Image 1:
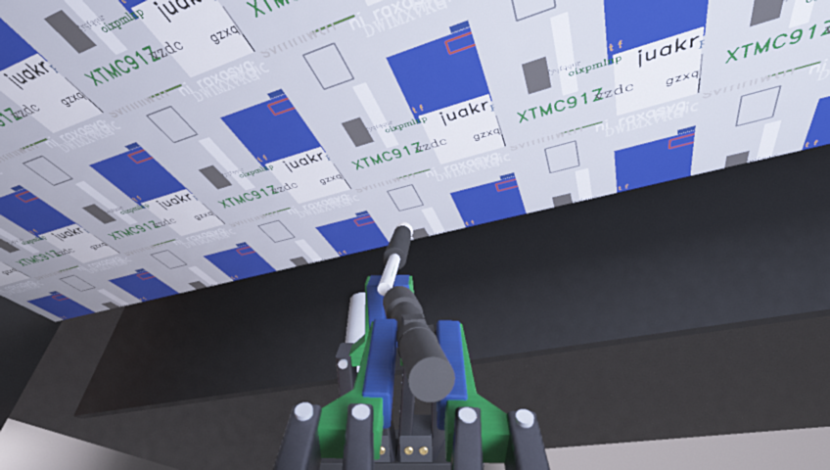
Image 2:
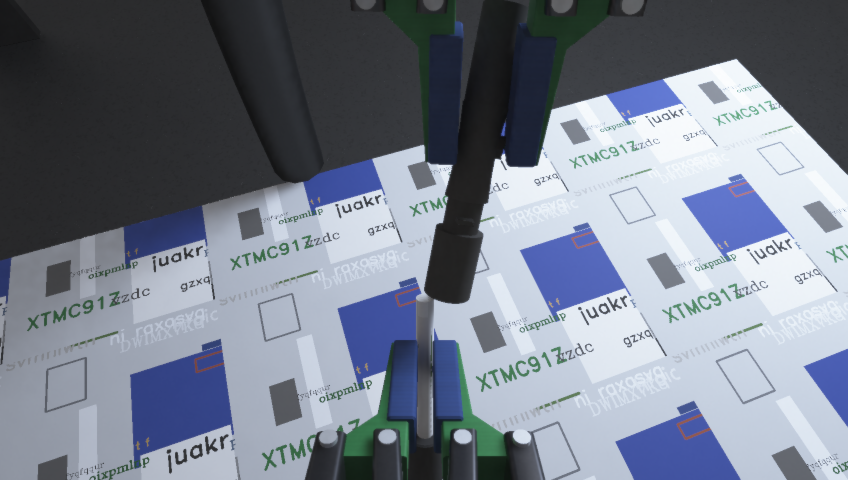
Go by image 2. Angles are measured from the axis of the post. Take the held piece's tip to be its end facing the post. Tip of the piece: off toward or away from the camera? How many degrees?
Toward, 5.0°
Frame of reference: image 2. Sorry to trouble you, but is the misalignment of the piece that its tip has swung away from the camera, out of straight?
No
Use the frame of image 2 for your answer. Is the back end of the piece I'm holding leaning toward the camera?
No.
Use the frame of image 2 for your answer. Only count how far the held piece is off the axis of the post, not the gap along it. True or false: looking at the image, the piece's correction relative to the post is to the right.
False
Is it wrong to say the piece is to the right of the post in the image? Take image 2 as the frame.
No
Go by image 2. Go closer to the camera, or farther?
Farther.
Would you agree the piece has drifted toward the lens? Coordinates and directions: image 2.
Yes
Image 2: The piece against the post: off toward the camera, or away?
toward the camera
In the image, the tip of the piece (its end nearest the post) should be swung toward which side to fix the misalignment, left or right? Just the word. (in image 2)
right
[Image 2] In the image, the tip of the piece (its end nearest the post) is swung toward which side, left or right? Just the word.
left
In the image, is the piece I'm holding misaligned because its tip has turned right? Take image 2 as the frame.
No
